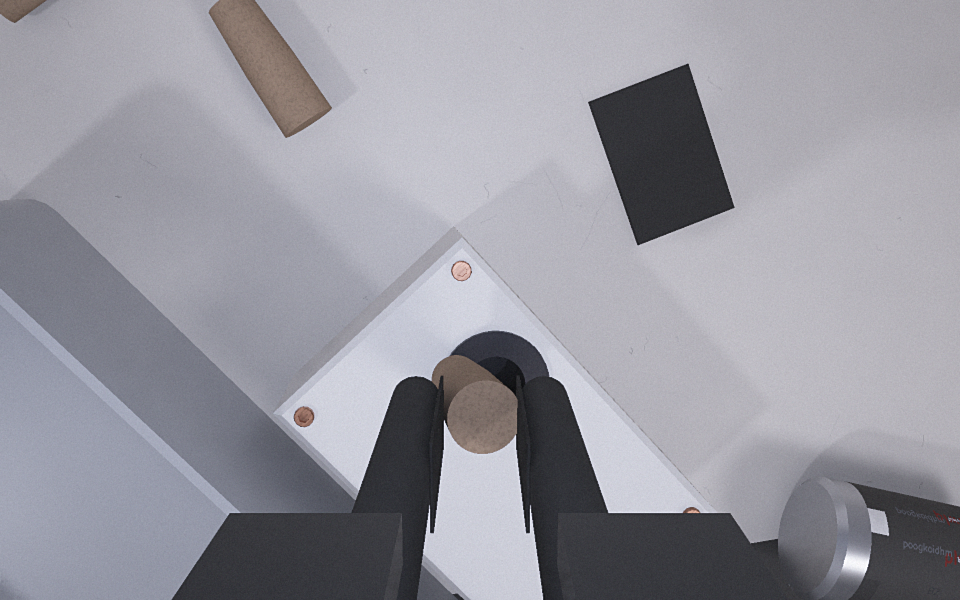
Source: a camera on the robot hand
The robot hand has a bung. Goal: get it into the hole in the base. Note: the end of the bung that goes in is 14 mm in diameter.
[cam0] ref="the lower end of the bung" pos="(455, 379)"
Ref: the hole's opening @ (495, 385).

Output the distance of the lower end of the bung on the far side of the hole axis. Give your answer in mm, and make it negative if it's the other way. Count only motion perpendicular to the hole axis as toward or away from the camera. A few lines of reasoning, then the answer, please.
Leading end at (455, 379), hole at (495, 385)
Gap along the axis ≈ 2.3 mm
Pushed straight in, it lands at (455, 376)
Its miss has a component of 20.7 px nearer to the camera
Scale that way ≈ 4.02 px/mm
Offset = 20.7 / 4.02 = 5.1 mm
Answer: -5.1
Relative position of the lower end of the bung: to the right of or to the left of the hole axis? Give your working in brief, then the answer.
Leading end at (455, 379), hole at (495, 385)
Gap along the axis ≈ 2.3 mm
Pushed straight in, it lands at (455, 376)
Its miss has a component of 36.0 px to the left
Scale that way ≈ 4.15 px/mm
Offset = 36.0 / 4.15 = 8.7 mm
Answer: left
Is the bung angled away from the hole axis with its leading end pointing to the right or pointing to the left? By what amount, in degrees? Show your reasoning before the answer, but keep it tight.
Leading end at (455, 379)
30 mm back along its center line: (478, 409)
If it were straight, that would be at (463, 415)
The difference has a component of 16.1 px to the right
At about 4.92 px/mm, that's 16.1 / 4.92 = 3.3 mm
Its back end leans asin(3.3 / 30) = 6° that way, so its leading end points to the left
Answer: left, 6°
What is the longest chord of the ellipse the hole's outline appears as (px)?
60 px
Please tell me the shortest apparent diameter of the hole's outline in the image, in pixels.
58 px
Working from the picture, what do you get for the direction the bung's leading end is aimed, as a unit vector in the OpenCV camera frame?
[-0.18, -0.12, 0.98]
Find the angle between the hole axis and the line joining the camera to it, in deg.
16°
